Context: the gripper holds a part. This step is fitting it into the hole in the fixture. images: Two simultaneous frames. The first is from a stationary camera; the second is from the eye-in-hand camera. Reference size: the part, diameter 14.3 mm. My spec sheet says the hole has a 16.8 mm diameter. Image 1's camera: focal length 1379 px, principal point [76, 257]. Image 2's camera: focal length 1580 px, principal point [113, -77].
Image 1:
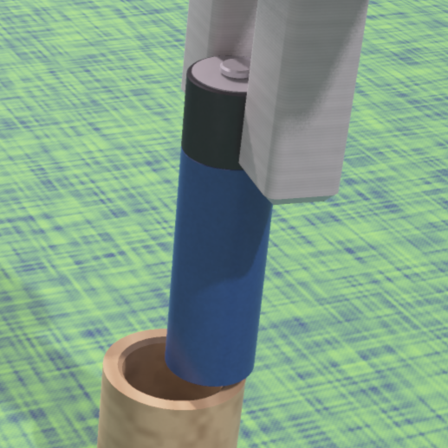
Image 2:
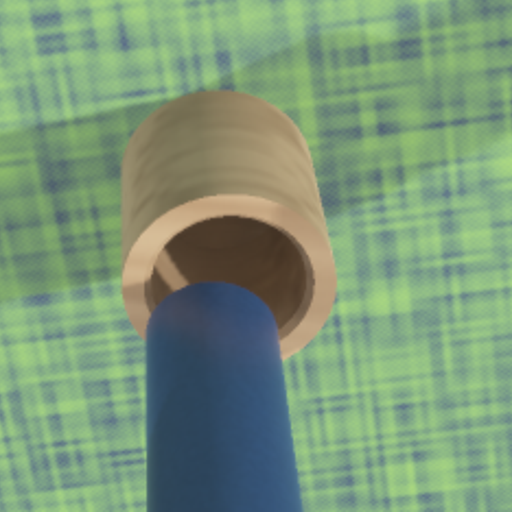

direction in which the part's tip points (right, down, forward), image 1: [-0.03, 0.86, 0.51]

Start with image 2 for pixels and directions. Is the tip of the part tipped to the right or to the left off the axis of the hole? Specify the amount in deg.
right, 1°
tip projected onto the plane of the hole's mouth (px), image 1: [208, 371]

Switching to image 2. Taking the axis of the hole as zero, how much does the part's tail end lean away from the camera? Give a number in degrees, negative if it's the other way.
-1
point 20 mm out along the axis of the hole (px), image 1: [185, 260]
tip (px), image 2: [211, 335]

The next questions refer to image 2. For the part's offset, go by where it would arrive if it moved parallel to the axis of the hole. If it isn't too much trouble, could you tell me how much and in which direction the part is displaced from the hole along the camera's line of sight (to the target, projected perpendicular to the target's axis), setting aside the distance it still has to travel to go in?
4.9 mm away from the camera

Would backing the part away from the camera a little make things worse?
Yes
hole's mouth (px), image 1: [174, 367]
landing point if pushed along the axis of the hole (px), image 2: [210, 325]
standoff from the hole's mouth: 1.8 mm
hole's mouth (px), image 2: [229, 286]
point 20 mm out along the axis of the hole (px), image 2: [243, 409]
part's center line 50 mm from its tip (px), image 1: [237, 73]
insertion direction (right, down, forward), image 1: [-0.05, 0.87, 0.50]
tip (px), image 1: [209, 362]
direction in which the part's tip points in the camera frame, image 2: [0.01, -0.36, 0.93]

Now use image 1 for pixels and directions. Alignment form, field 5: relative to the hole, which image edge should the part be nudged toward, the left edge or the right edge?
Left edge

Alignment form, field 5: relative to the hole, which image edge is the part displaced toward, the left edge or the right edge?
Right edge
